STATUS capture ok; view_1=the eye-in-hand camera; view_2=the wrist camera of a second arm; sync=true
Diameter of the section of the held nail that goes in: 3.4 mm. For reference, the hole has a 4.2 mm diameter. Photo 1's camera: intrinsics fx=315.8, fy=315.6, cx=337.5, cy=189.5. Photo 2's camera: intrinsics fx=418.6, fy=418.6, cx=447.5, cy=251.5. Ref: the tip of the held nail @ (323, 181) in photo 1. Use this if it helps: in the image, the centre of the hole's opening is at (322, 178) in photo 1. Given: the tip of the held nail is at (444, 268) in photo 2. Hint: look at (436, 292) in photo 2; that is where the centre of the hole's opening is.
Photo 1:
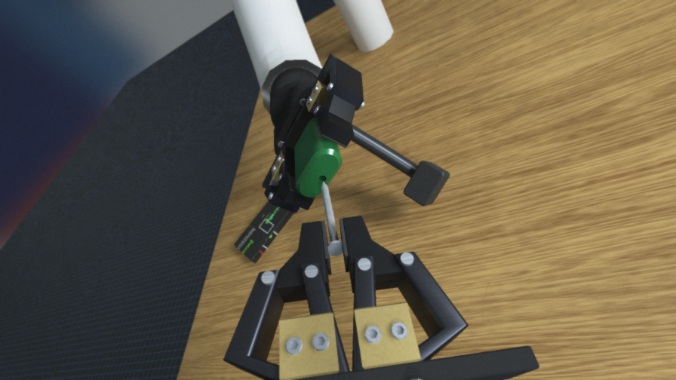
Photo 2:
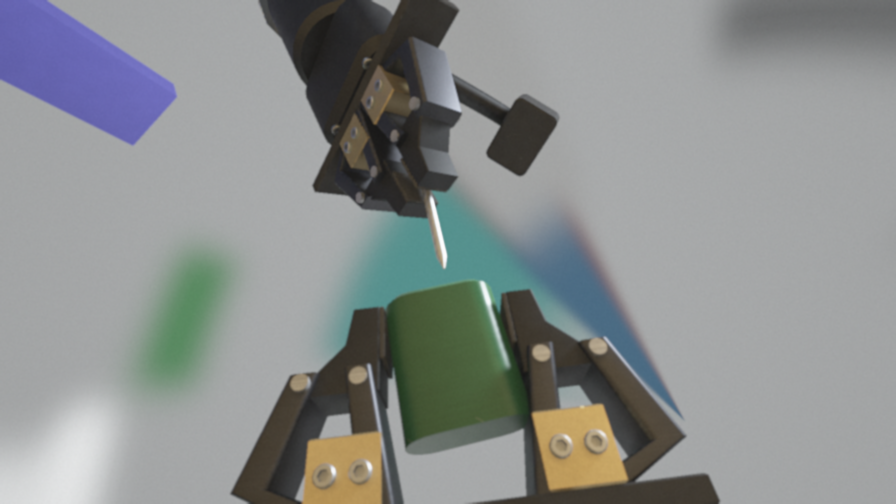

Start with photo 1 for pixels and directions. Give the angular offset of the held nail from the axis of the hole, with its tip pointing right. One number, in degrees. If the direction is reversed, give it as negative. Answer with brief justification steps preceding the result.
Tip at (323, 181)
30 mm back along its center line: (330, 220)
If it were straight, that would be at (329, 221)
The difference has a component of 1.6 px right
At about 2.33 px/mm, that's 1.6 / 2.33 = 0.7 mm
Its back end leans asin(0.7 / 30) = 1° that way, so its tip points left
Answer: -1

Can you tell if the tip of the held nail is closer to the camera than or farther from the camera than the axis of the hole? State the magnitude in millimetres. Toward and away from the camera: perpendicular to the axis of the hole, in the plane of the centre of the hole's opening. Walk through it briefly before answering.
Photo 1: tip at (323, 181), hole at (322, 178)
Photo 2: tip at (444, 268), hole at (436, 292)
Let g be the gap along the axis, d the offset away from photo 1's camera, and s the offset to the right in photo 1
s ≈ 0.1 mm
In photo 1 it looks 1.6 mm out along the axis: 0.57 g + 0.82 d = 1.6
In photo 2 it looks 7.3 mm out along the axis: 0.84 g + 0.35 d + 0.42 s = 7.3
Solving: g = 11.0 mm, d = -5.7 mm
Answer: Closer, 5.7 mm

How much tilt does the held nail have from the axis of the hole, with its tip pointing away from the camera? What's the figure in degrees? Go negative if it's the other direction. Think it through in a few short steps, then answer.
Tip at (323, 181)
30 mm back along its center line: (330, 220)
If it were straight, that would be at (329, 221)
The difference has a component of 0.9 px closer to the camera
At about 1.71 px/mm, that's 0.9 / 1.71 = 0.5 mm
Its back end leans asin(0.5 / 30) = 1° that way, so its tip points farther from the camera
Answer: 1
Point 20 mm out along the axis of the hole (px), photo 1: (325, 201)
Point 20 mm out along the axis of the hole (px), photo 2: (424, 245)
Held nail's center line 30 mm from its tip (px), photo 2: (429, 206)
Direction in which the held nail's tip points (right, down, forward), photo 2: [0.19, 0.77, -0.61]
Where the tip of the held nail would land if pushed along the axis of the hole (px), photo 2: (451, 295)
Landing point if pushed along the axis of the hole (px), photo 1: (321, 169)
